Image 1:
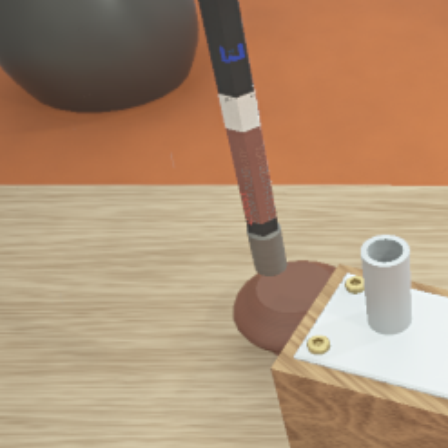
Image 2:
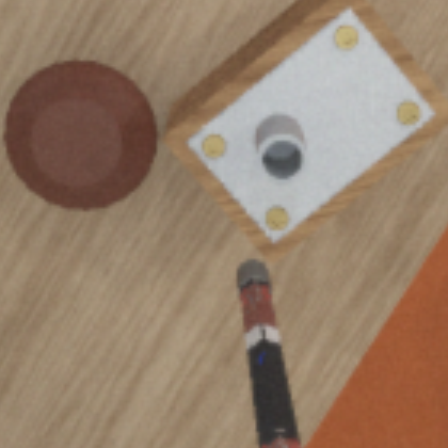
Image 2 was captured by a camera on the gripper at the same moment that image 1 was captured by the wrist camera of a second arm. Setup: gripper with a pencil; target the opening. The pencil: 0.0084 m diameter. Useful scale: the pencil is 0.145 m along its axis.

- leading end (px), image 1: (271, 268)
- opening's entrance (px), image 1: (385, 250)
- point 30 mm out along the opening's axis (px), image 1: (378, 156)
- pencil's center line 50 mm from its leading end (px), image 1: (238, 98)
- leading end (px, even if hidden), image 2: (252, 273)
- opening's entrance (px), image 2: (282, 159)
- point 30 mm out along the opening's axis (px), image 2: (287, 190)
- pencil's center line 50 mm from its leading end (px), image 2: (264, 351)
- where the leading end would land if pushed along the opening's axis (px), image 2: (252, 272)
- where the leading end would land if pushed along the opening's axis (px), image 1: (272, 271)

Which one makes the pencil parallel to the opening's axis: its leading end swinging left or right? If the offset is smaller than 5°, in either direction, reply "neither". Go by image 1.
neither

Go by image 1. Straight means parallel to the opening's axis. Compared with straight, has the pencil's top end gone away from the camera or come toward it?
Toward

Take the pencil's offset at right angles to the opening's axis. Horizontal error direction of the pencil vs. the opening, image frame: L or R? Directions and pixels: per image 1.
L

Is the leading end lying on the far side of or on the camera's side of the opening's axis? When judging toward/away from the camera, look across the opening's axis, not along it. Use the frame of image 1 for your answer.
camera's side

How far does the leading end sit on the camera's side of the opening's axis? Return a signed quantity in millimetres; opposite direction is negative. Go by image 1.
3.4
